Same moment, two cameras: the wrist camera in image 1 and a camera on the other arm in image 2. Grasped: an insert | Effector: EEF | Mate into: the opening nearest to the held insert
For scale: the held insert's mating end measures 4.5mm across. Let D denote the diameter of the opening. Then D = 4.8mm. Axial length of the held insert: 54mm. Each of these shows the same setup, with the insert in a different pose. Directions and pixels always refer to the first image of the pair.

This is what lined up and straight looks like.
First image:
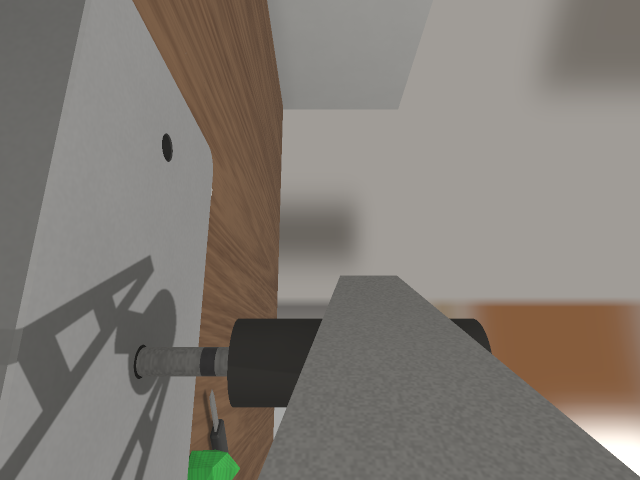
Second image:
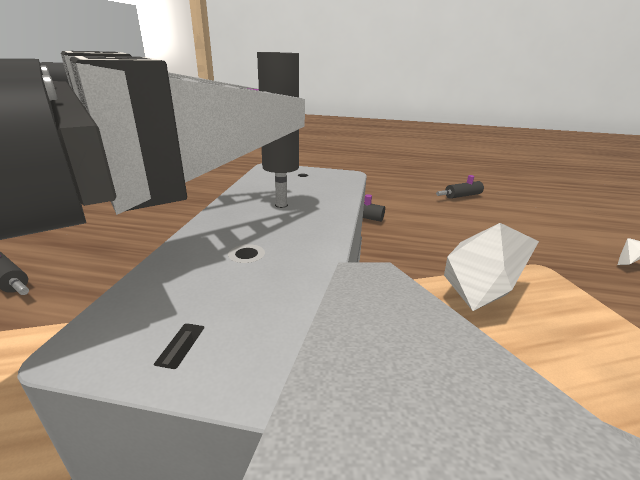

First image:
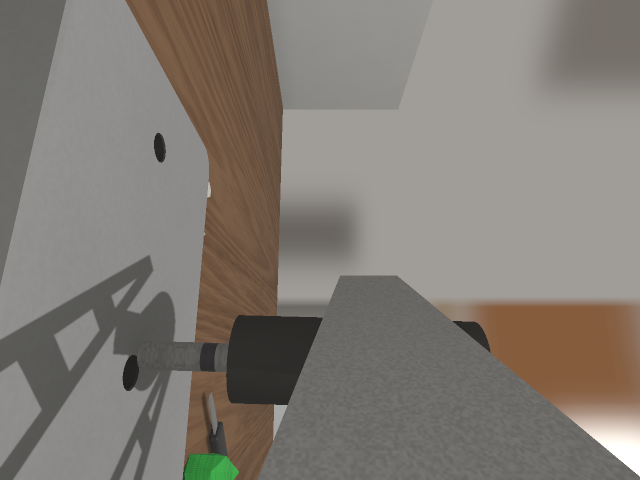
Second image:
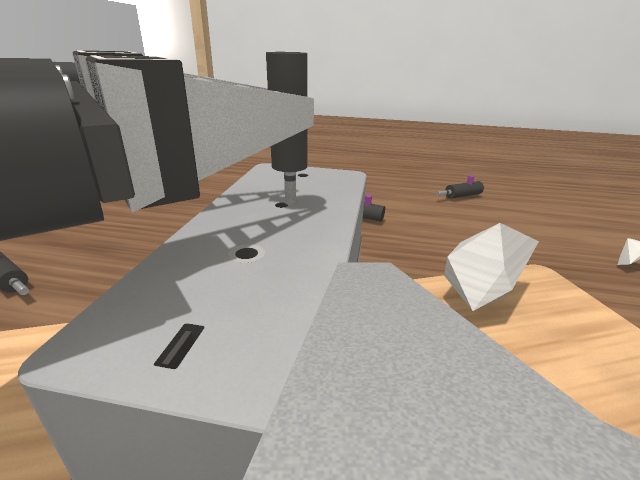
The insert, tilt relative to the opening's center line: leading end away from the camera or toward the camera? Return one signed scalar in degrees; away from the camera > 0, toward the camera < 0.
0.5
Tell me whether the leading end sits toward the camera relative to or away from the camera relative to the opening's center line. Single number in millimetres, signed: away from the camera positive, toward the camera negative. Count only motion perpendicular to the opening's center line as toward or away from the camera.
3
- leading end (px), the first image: (143, 355)
